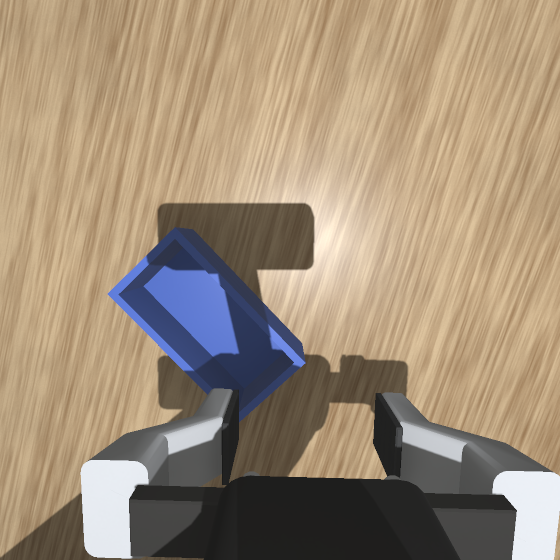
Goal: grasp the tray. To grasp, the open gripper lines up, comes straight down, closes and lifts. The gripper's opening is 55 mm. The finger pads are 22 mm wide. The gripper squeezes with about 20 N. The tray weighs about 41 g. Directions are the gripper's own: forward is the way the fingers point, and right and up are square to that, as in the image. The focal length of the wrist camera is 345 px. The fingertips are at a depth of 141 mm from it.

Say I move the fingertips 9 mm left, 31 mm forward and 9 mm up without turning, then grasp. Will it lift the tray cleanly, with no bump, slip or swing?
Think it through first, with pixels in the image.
Open fingertips: [229, 365] and [340, 367]
Their height above the table: 37 mm
Way in: clear.
Between the pads: nothing. They close 3 mm short of it.
Answer: No
